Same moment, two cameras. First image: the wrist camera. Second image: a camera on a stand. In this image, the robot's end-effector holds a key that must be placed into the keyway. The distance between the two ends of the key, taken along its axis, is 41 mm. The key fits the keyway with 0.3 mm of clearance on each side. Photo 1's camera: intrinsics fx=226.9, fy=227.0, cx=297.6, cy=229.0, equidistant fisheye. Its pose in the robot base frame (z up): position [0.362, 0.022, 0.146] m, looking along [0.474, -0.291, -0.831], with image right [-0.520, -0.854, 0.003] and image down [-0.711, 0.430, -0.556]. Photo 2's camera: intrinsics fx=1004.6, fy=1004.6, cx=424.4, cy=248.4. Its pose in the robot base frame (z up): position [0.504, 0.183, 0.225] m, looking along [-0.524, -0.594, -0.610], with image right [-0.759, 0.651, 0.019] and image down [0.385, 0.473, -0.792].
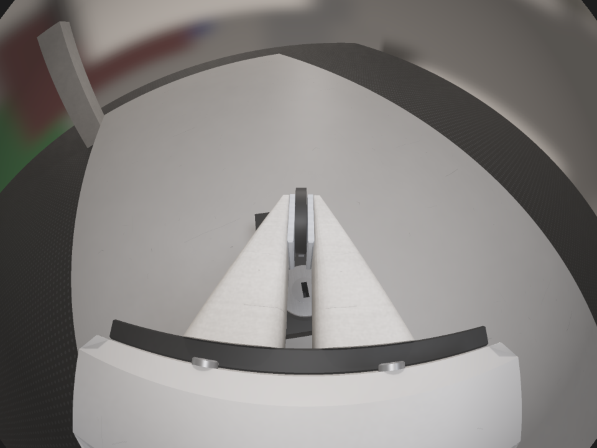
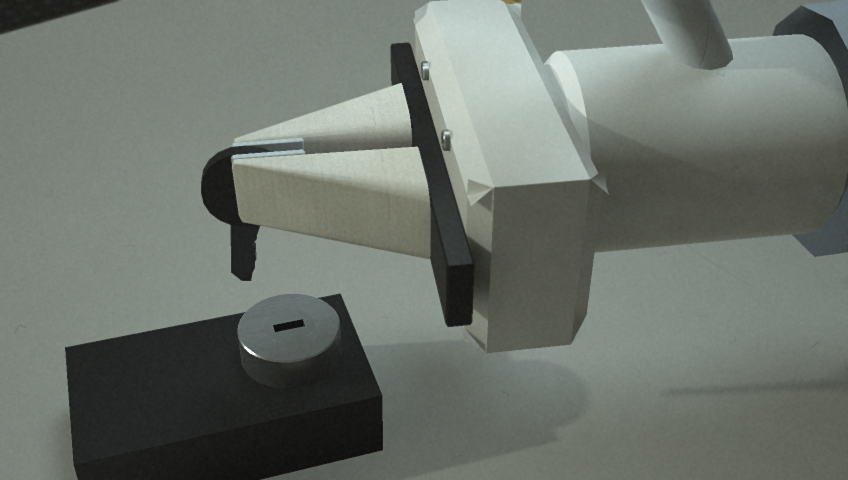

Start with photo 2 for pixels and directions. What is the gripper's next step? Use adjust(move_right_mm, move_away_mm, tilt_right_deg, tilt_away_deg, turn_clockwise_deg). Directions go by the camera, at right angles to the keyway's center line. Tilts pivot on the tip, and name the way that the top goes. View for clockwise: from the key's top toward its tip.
adjust(10.2, 2.0, -5, 1, -10)
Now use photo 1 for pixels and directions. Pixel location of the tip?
(301, 254)
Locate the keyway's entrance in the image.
(305, 289)
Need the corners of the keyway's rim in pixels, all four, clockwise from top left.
(300, 282), (306, 281), (309, 297), (303, 298)
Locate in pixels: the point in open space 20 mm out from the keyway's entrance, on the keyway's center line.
(306, 275)
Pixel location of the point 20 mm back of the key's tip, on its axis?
(301, 234)
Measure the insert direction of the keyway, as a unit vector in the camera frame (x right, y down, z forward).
[0.00, 0.56, 0.83]
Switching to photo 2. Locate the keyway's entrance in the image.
(288, 325)
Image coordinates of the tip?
(246, 278)
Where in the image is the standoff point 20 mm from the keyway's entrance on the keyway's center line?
(284, 270)
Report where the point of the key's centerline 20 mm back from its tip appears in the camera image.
(246, 218)
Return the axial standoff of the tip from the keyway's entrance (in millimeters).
20.4 mm
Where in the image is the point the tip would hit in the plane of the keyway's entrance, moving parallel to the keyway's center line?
(253, 334)
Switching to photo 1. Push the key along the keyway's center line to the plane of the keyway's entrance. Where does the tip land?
(300, 271)
